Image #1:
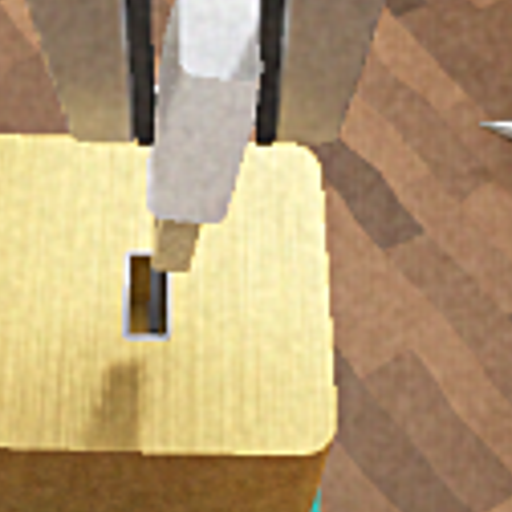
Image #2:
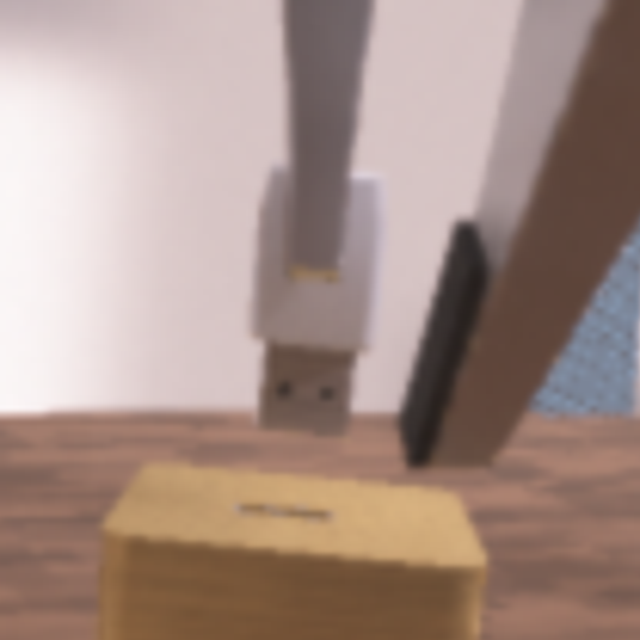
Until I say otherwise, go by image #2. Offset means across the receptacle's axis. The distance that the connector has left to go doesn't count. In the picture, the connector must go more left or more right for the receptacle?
More left
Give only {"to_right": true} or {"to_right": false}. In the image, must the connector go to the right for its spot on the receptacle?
{"to_right": false}
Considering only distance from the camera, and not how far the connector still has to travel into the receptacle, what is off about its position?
It is too close to the camera
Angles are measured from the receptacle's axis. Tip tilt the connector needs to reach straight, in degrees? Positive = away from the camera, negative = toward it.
-7°
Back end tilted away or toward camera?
toward
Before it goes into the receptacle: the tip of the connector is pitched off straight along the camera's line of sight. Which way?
Away from the lens
